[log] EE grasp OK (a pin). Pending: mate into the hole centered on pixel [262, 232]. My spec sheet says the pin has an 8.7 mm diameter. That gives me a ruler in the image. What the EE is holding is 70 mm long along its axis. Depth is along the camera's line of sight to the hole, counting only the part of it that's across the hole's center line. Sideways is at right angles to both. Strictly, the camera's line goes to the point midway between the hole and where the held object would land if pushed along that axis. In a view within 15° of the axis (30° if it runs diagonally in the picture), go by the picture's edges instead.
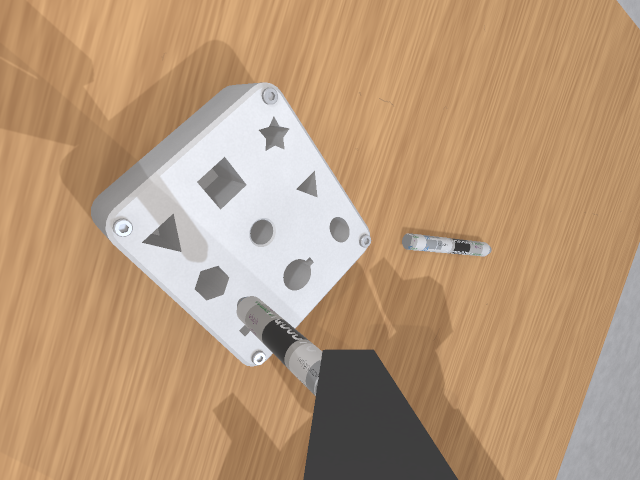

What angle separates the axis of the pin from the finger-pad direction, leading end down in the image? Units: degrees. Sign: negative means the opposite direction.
-0.3
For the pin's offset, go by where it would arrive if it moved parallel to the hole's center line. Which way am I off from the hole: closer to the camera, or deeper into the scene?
Closer to the camera.
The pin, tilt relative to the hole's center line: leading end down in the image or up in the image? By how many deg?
2.2 deg up
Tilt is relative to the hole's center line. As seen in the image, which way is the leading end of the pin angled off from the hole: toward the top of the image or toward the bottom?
top
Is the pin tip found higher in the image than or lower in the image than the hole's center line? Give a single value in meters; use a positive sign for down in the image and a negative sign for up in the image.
+0.024
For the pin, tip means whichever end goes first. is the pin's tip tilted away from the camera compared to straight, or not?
yes
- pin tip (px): [243, 303]
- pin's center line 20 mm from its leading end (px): [270, 328]
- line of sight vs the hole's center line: 30.5 deg
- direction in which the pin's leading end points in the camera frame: [-0.51, -0.24, 0.83]
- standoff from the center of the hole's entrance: 0.020 m
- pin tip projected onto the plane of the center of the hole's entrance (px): [218, 284]
